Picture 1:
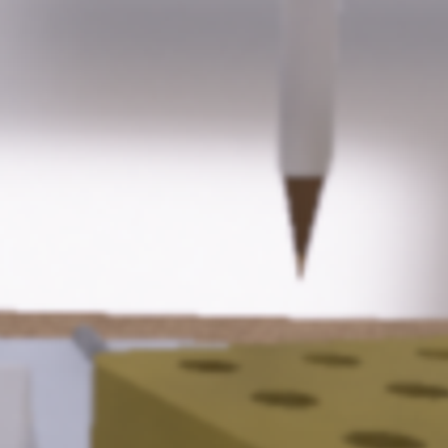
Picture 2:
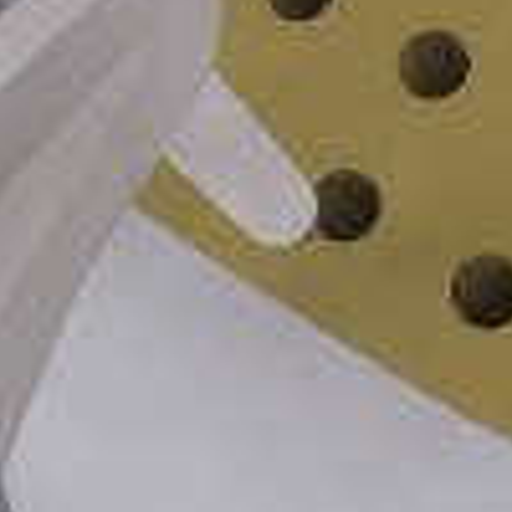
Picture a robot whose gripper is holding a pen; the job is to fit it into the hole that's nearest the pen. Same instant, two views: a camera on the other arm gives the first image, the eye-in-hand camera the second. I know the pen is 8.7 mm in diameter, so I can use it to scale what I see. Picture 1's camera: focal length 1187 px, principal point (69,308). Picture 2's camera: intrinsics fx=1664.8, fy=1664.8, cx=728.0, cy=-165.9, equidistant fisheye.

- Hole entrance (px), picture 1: (331,359)
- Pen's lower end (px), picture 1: (300,281)
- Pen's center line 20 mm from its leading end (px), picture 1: (304,157)
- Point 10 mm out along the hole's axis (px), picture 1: (336,298)
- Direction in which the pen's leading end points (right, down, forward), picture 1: [0.00, 0.98, 0.21]
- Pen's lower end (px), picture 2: (310,240)
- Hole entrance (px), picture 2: (344,205)
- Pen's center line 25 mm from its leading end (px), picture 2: (263,192)
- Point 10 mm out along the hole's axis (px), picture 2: (325,187)
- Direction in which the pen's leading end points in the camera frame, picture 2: [-0.04, 0.43, 0.90]
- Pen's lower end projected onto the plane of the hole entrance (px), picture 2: (334,258)
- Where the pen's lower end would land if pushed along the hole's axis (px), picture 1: (295,352)
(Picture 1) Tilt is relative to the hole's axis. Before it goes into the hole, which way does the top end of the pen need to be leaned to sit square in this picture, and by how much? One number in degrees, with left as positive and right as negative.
-1.5°
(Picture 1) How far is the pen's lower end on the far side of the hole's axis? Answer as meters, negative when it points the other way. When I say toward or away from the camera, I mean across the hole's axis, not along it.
0.004
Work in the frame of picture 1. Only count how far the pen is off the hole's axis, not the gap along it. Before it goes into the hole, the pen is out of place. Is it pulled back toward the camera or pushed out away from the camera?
Pushed out
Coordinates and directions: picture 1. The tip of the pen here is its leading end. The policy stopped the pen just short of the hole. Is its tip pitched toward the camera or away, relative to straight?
Its tip is pitched away from the camera.
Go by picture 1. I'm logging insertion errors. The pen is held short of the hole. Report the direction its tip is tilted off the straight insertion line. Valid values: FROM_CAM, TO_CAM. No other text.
FROM_CAM
